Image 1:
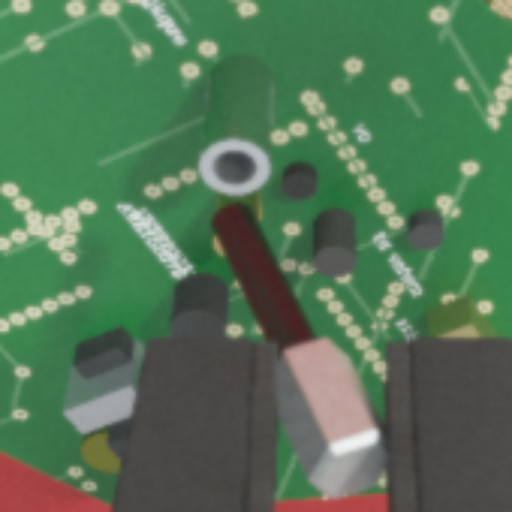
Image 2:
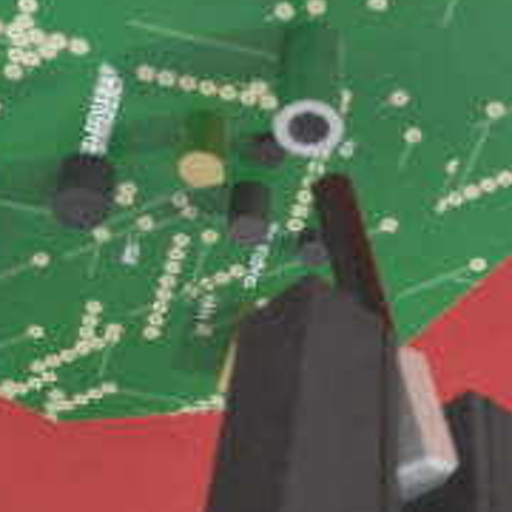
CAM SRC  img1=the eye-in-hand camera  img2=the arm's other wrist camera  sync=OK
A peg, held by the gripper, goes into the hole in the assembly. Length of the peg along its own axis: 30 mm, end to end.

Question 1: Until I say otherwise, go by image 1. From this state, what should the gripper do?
Tilt the peg's tail end 22 deg left, pivoting on its leading end. Shift the peg 0.0029 m farther from the camera. Then push it straight in.
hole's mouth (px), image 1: [234, 167]
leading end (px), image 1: [231, 219]
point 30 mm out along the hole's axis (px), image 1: [216, 406]
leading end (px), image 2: [330, 185]
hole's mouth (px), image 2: [308, 128]
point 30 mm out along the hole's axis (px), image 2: [301, 354]
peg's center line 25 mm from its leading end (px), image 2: [401, 431]
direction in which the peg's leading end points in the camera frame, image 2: [-0.26, -0.76, 0.60]
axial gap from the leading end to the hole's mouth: 0.0106 m
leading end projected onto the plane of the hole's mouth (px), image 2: [331, 114]
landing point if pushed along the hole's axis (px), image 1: [237, 144]
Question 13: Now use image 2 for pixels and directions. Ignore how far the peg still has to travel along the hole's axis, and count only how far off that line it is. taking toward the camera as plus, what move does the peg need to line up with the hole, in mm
-1.8 mm
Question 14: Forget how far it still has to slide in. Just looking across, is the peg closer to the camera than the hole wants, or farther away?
closer
